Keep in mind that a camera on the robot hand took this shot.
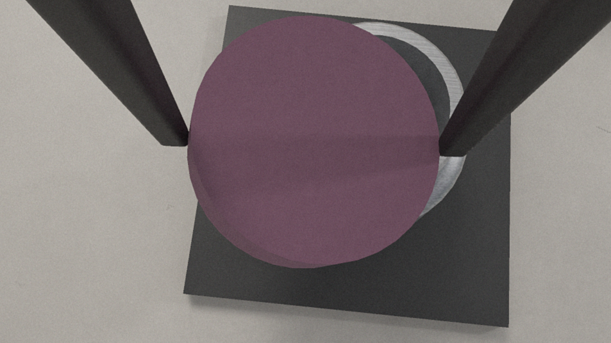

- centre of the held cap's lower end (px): (302, 154)
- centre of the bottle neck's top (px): (374, 103)
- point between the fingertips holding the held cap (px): (313, 143)
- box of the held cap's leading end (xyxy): [187, 49, 406, 268]
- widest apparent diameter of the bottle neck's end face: 178 px
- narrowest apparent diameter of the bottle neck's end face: 165 px
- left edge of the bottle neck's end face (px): (287, 88)
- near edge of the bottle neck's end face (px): (361, 188)
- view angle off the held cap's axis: 20 degrees
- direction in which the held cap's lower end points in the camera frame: [-0.26, 0.23, 0.94]
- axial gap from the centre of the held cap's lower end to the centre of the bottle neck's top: 9.0 mm
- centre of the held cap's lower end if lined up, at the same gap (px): (378, 90)
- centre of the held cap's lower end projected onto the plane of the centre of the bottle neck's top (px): (302, 163)
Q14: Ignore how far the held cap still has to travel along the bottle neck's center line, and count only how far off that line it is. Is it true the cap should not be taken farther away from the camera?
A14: No
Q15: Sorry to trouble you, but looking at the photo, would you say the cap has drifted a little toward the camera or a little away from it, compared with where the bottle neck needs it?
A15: toward
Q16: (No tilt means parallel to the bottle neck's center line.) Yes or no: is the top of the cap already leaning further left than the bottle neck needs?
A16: no
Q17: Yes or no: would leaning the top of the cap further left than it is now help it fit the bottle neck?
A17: yes
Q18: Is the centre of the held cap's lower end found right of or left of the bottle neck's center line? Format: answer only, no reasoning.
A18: left
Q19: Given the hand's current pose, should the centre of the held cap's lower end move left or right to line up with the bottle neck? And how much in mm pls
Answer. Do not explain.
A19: 15.7 mm right
